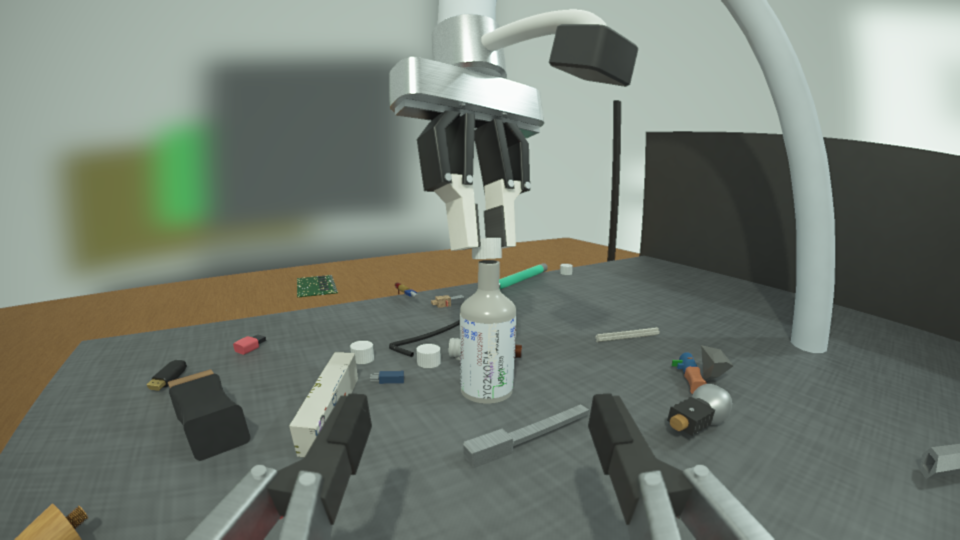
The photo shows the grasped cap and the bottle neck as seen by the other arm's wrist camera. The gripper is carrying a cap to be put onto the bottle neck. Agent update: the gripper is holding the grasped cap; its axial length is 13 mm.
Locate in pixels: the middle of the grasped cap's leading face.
(487,258)

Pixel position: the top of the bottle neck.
(488,262)

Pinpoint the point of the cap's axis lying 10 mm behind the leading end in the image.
(486,242)

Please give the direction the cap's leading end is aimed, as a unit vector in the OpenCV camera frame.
[0.05, 1.00, 0.05]

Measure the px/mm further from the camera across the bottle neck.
0.3

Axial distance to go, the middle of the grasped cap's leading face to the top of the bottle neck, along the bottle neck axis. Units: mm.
2.0 mm

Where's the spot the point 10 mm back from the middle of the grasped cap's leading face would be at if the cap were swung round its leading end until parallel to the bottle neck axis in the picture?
(487,242)

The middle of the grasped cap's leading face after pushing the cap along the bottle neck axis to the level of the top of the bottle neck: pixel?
(486,261)

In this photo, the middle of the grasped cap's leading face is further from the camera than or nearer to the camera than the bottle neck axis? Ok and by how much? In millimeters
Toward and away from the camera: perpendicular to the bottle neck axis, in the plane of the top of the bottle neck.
Hard to tell from this view: probably between 8.0 mm nearer and 5.0 mm further. I'd look again from closer, or from another side.

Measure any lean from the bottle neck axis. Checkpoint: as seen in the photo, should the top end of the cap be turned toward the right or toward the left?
right

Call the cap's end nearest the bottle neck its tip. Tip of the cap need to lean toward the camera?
No

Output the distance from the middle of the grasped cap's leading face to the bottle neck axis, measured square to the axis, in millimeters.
2.2 mm
